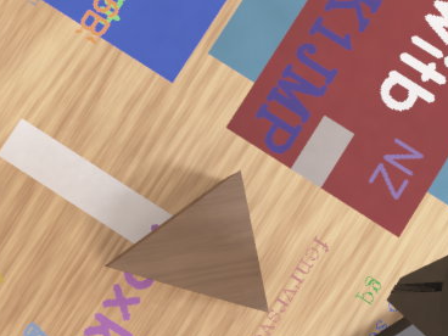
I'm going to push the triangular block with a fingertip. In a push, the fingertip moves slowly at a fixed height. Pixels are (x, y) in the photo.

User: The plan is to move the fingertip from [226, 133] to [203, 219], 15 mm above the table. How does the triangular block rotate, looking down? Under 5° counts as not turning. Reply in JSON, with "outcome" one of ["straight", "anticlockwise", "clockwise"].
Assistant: {"outcome": "clockwise"}
